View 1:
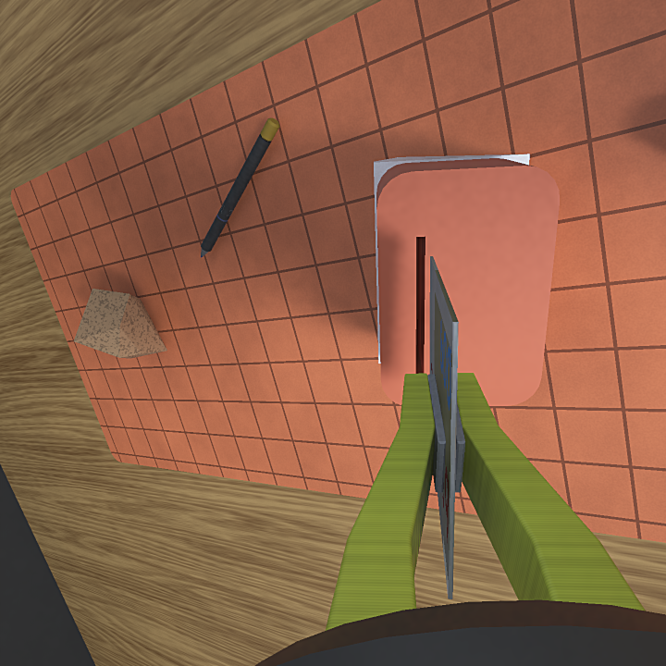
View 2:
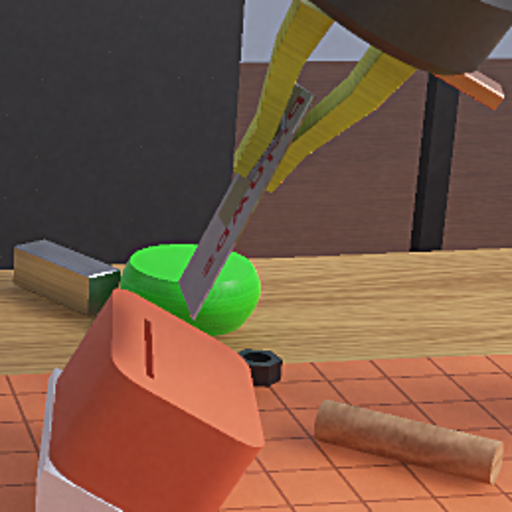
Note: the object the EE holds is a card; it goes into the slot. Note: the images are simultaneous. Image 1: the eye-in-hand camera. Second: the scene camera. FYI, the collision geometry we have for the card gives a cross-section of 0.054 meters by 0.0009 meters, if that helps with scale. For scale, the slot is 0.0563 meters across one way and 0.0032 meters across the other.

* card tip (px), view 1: (430, 337)
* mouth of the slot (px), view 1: (420, 311)
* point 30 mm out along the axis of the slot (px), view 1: (428, 343)
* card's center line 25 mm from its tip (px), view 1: (434, 361)
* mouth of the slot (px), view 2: (148, 347)
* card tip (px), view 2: (185, 300)
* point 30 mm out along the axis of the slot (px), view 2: (192, 280)
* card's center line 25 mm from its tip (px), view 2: (218, 239)
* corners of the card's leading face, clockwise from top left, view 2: (178, 283), (180, 284), (193, 319), (191, 318)
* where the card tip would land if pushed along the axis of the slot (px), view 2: (152, 350)
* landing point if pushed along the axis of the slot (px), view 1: (424, 314)

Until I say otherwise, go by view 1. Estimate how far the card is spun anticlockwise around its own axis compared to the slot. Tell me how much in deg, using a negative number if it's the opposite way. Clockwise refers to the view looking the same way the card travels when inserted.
0

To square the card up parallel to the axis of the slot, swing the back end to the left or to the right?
right

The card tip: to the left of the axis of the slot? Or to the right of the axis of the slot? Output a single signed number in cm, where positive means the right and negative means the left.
+0.14

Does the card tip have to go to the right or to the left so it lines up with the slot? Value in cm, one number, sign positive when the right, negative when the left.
-0.14

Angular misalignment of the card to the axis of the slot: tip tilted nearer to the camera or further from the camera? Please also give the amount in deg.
7° further

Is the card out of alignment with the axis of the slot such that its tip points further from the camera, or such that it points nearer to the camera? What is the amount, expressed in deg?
7° further

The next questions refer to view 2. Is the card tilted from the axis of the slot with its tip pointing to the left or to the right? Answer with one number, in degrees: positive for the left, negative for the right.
-5

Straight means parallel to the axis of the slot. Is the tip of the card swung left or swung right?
It's swung right.
